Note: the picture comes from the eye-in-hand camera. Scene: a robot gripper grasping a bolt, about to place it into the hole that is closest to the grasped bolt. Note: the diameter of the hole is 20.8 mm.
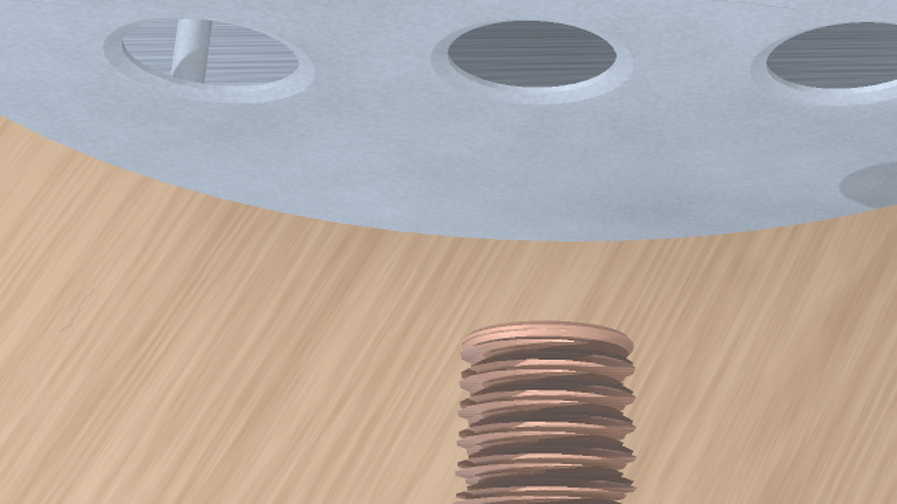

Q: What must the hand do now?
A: Shift the bolt 2.6 mm to the left. Then slide it straight in.

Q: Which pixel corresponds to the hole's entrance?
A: [532, 64]

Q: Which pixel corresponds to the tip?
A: [548, 339]

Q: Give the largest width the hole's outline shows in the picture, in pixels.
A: 169

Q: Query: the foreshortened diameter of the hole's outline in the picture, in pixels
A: 71

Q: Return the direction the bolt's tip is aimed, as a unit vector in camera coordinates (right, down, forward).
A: [0.00, -0.93, 0.38]

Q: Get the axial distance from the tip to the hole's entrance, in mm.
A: 34.0

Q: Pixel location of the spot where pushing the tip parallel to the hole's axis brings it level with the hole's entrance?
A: [553, 64]
